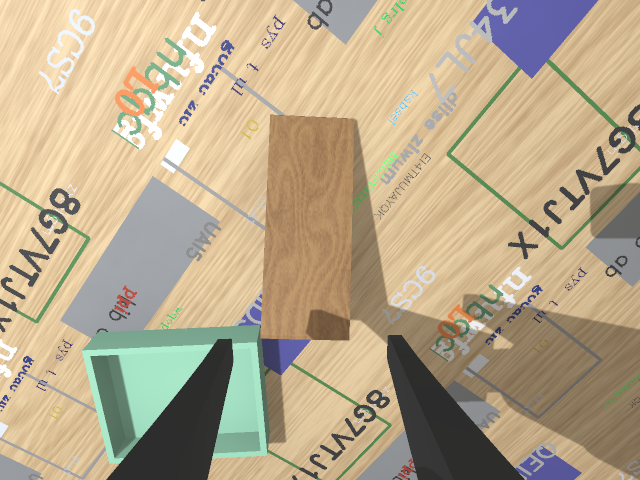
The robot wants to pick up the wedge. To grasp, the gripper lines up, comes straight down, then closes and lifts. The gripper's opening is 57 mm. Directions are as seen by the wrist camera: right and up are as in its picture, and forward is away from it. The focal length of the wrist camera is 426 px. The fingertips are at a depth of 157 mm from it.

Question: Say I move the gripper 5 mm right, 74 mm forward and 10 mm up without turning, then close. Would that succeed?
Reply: No

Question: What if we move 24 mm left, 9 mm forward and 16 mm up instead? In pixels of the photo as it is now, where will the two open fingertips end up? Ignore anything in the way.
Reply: (175, 301) and (322, 298)

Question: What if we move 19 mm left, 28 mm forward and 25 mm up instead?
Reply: (201, 274) and (333, 272)

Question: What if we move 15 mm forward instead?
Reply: (240, 339) and (381, 336)

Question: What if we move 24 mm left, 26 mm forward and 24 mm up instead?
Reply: (188, 277) and (321, 274)

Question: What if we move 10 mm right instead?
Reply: (260, 349) and (414, 345)

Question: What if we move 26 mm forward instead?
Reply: (245, 333) and (377, 330)

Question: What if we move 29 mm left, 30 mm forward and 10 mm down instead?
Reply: (180, 353) and (310, 350)

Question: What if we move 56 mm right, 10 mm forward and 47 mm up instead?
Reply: (382, 221) and (526, 219)
